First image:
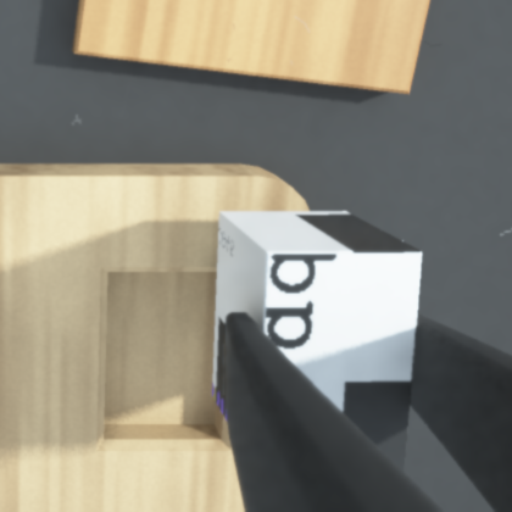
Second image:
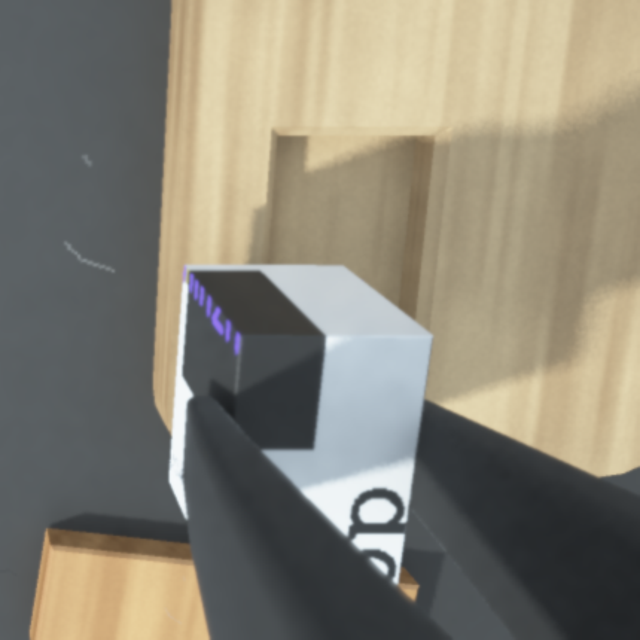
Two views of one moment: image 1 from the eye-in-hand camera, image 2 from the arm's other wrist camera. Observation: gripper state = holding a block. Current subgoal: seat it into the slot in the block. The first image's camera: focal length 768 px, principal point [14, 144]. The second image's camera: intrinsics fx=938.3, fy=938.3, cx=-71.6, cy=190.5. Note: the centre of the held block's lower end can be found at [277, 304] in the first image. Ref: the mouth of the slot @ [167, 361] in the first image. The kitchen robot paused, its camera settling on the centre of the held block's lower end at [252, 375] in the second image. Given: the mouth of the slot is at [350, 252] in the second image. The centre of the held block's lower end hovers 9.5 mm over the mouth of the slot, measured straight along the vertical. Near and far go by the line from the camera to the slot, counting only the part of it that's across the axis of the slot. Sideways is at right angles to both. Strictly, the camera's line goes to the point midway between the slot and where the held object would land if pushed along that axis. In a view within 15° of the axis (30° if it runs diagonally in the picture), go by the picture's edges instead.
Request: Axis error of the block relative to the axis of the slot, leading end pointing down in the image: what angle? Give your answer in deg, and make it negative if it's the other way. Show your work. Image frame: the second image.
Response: Leading end at [252, 375]
20 mm back along its center line: [306, 447]
If it were straight, that would be at [308, 439]
The difference has a component of 8.2 px down in the image
At about 7.64 px/mm, that's 8.2 / 7.64 = 1.1 mm
Its back end leans asin(1.1 / 20) = 3° that way, so its leading end points up in the image
So: -3
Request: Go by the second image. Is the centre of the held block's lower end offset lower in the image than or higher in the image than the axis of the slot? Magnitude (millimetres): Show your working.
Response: Leading end at [252, 375], slot at [350, 252]
Gap along the axis ≈ 9.5 mm
Pushed straight in, it lands at [231, 351]
Its miss has a component of 99.0 px down in the image
Scale that way ≈ 6.36 px/mm
Offset = 99.0 / 6.36 = 15.6 mm
So: Lower, 15.6 mm
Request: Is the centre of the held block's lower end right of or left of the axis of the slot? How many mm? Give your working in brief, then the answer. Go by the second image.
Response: Leading end at [252, 375], slot at [350, 252]
Gap along the axis ≈ 9.5 mm
Pushed straight in, it lands at [231, 351]
Its miss has a component of 110.8 px left
Scale that way ≈ 6.62 px/mm
Offset = 110.8 / 6.62 = 16.7 mm
So: Left, 16.7 mm
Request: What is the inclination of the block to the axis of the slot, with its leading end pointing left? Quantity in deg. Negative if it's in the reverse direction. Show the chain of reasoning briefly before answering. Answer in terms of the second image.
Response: Leading end at [252, 375]
20 mm back along its center line: [306, 447]
If it were straight, that would be at [308, 439]
The difference has a component of 1.4 px left
At about 8.2 px/mm, that's 1.4 / 8.2 = 0.2 mm
Its back end leans asin(0.2 / 20) = 1° that way, so its leading end points right
So: -1
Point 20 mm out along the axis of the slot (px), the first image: [191, 418]
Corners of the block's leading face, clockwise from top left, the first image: [218, 211], [345, 210], [333, 394], [211, 394]
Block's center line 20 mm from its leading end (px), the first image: [324, 351]
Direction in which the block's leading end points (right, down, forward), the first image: [-0.01, -0.14, 0.99]
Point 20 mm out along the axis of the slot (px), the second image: [418, 293]
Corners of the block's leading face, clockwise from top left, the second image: [184, 264], [342, 264], [317, 480], [168, 479]
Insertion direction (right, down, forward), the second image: [0.00, -0.20, 0.98]
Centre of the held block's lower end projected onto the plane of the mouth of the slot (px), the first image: [260, 284]
